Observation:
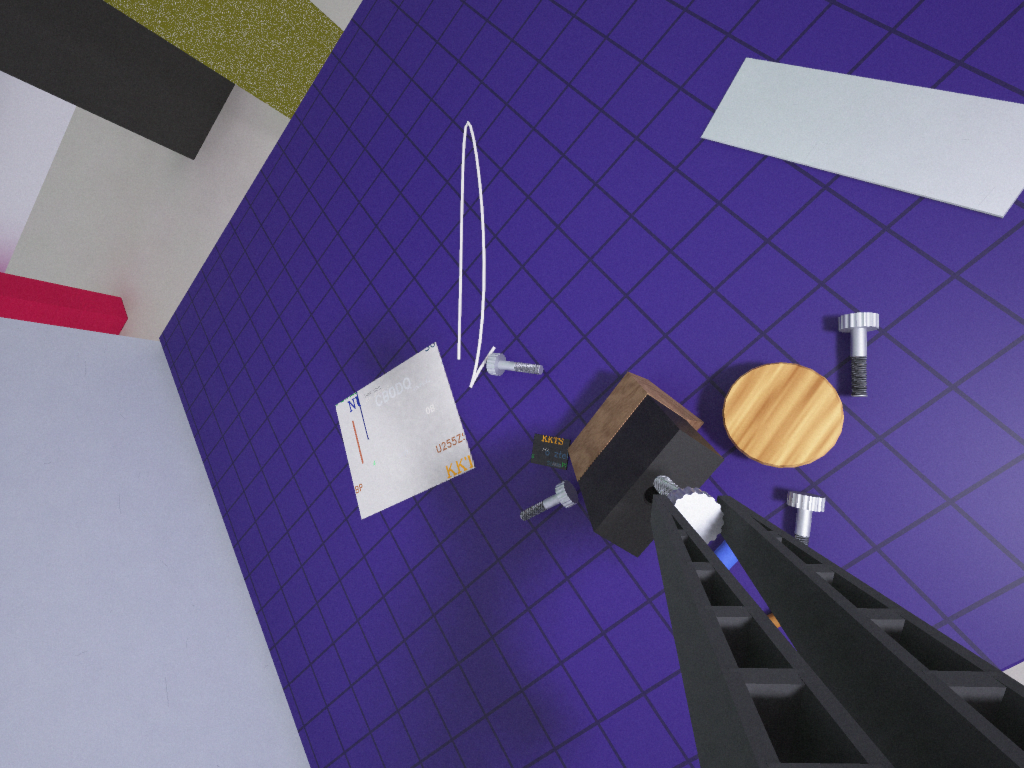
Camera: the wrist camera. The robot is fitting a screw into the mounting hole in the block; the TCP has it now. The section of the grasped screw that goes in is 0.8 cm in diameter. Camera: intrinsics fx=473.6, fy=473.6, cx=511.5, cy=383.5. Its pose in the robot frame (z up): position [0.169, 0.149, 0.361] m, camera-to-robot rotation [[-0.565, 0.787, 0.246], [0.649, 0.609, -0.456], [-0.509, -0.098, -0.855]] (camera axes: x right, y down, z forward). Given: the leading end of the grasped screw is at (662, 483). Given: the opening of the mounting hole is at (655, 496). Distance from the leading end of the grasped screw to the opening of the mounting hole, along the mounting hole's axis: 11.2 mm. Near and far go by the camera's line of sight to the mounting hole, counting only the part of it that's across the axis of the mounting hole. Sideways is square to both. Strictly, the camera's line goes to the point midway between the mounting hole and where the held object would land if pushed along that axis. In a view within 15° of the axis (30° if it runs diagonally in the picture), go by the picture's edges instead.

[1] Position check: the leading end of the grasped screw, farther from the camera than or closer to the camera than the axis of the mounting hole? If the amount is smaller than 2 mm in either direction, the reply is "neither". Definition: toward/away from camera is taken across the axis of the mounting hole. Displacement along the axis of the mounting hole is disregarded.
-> Closer
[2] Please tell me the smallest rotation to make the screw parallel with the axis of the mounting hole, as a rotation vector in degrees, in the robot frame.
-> [-12, 7, -6]
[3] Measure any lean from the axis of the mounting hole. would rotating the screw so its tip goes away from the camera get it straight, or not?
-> no
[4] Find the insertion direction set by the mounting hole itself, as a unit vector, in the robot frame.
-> [0.01, -0.64, -0.77]
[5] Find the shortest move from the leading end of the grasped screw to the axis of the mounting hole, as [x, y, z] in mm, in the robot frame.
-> [10.0, 7.0, -5.7]
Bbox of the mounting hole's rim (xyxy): [645, 487, 665, 504]
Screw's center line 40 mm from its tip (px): (689, 512)
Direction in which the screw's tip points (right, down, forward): [0.07, -0.06, 1.00]
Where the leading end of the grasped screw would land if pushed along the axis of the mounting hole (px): (654, 471)
